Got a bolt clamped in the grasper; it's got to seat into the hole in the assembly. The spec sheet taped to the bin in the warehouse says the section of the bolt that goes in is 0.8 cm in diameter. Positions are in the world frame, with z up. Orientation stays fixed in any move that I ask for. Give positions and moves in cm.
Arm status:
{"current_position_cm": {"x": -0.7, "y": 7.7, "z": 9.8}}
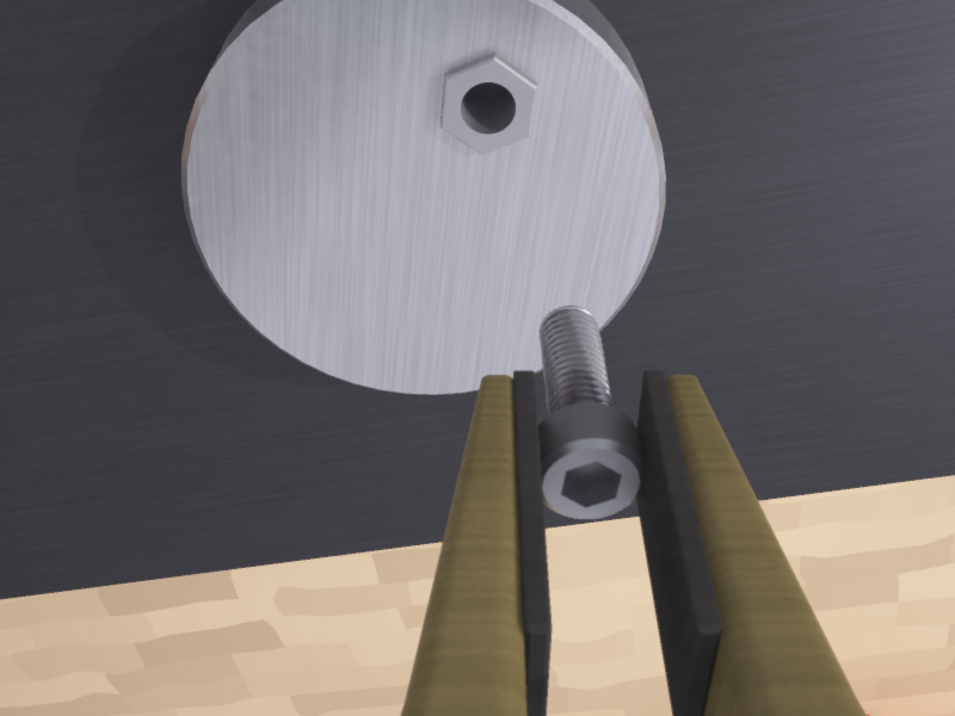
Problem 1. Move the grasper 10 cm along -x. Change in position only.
{"x": -10.0, "y": 0.0, "z": 0.0}
